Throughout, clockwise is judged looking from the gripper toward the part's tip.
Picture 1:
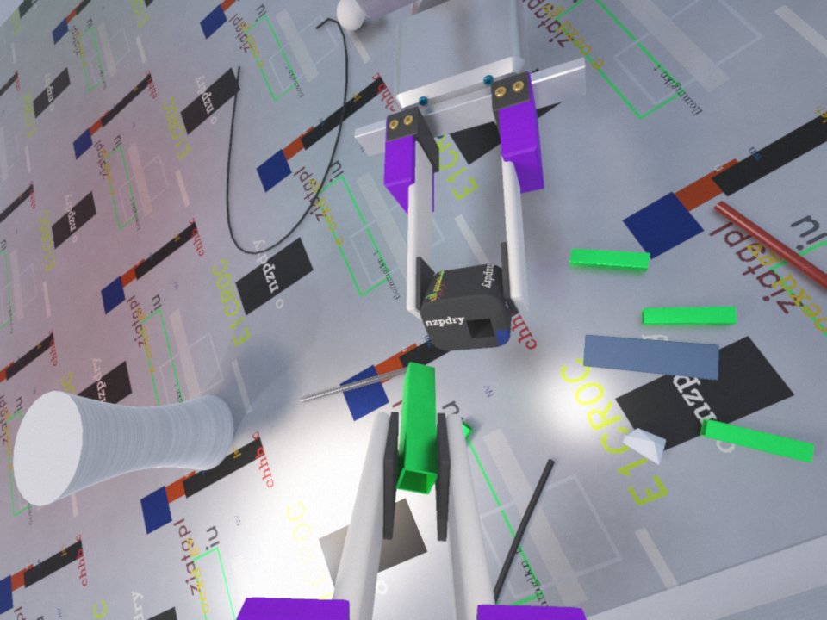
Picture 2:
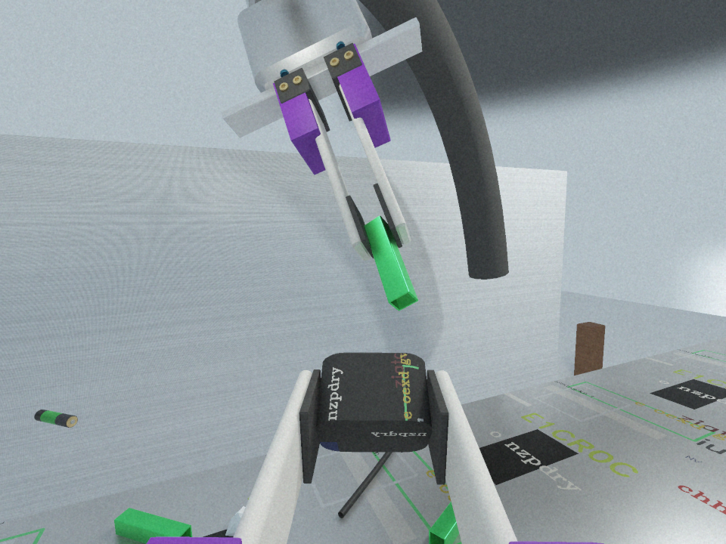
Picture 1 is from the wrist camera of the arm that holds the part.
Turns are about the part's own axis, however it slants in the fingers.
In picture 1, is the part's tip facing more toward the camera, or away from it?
Away
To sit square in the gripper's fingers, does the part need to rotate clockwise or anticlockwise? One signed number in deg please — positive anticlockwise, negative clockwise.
+13
